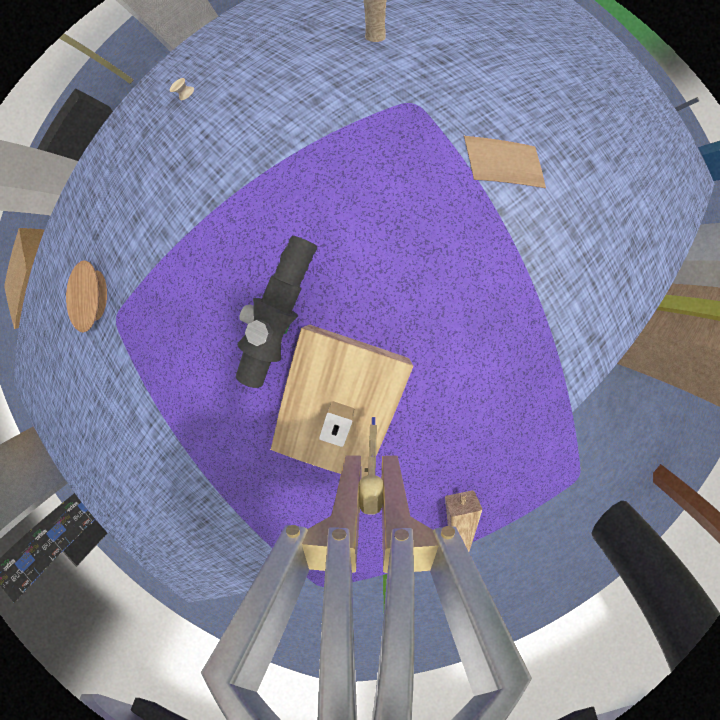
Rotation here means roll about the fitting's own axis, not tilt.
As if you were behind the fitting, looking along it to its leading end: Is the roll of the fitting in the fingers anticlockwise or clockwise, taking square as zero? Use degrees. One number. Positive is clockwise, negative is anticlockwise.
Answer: 0
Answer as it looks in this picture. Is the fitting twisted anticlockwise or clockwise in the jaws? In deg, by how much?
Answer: 0°
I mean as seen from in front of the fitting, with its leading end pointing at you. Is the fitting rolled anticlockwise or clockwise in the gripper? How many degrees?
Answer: 0°
